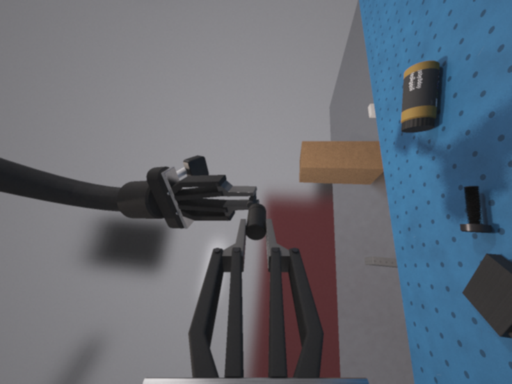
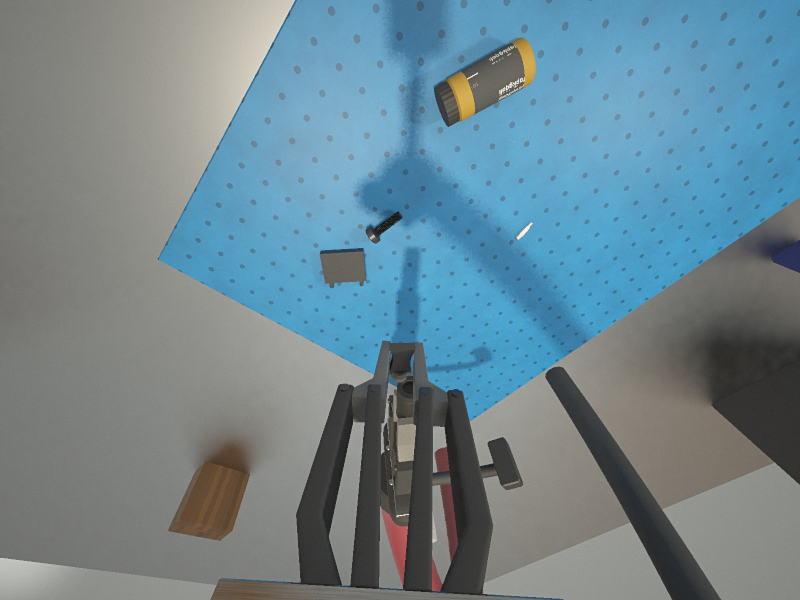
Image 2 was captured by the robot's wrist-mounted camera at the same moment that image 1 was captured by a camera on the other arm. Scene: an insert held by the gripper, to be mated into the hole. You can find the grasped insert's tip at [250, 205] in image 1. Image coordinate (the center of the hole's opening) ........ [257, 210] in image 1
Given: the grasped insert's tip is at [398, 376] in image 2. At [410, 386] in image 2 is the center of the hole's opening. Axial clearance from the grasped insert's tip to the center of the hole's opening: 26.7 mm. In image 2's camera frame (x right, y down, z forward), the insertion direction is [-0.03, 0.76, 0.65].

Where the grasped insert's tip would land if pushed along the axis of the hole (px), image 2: [397, 399]
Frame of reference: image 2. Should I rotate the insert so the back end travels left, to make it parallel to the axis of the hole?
Yes
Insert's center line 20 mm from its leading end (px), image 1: [253, 196]
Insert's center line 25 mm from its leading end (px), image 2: [402, 348]
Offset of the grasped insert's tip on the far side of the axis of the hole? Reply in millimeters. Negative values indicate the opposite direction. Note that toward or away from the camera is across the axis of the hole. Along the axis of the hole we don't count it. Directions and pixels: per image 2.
-11.2
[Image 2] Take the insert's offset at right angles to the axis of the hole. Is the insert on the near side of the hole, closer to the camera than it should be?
Yes
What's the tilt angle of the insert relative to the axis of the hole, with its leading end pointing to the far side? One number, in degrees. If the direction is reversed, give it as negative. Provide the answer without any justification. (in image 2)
-7
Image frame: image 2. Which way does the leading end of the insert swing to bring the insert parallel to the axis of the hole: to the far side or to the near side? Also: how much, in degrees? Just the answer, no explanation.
Far side, 7 deg
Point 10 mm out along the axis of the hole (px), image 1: [257, 206]
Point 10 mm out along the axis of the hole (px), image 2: [410, 378]
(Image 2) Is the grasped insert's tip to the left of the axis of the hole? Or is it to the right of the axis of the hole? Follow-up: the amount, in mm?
Left, 8.3 mm
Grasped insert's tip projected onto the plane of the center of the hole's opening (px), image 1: [248, 218]
